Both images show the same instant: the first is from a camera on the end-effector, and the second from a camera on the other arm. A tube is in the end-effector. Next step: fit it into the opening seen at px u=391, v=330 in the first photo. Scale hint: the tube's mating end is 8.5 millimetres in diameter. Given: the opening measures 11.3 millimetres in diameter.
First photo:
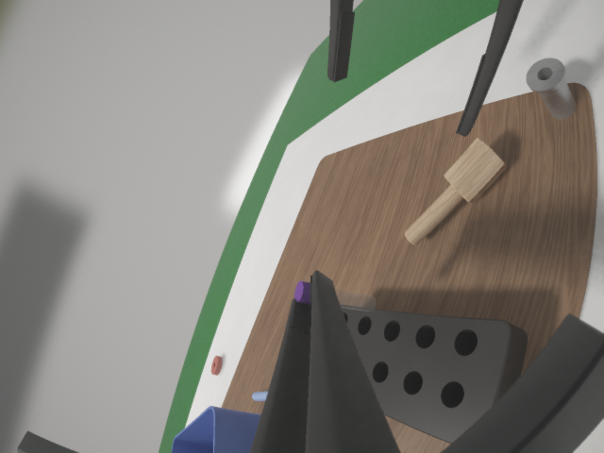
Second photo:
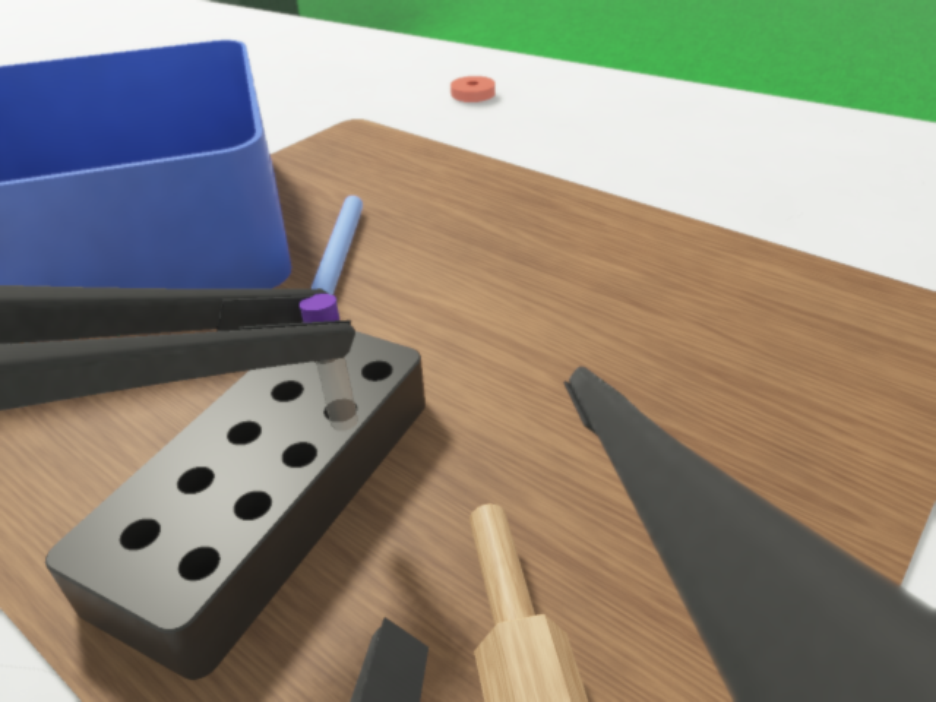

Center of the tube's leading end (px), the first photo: (371,303)
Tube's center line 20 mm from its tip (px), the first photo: (339,298)
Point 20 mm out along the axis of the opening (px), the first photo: (364,323)
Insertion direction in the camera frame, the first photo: [0.84, 0.39, 0.38]
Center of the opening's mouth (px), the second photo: (299,454)
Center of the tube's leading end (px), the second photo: (344,423)
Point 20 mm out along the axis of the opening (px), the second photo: (287,408)
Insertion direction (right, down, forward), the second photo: [0.04, 0.78, 0.63]
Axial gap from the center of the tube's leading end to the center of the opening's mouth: 9.3 mm
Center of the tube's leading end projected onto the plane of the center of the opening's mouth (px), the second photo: (348,444)
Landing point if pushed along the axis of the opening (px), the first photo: (383,308)
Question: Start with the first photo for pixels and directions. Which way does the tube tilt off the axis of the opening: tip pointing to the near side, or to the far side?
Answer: Near side
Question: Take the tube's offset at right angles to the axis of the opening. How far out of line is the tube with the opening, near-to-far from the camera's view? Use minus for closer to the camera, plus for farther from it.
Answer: +11.5 mm
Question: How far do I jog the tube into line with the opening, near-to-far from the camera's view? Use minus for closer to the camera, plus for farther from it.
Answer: -11.5 mm
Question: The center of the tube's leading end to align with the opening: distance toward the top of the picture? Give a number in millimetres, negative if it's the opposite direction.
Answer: -10.4
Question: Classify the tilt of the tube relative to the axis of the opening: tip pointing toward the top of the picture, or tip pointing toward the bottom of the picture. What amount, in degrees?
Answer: Up, 8.0 deg
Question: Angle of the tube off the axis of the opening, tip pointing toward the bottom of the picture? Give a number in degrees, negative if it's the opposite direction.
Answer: -8.0
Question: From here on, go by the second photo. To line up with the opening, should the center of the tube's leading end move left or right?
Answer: Left
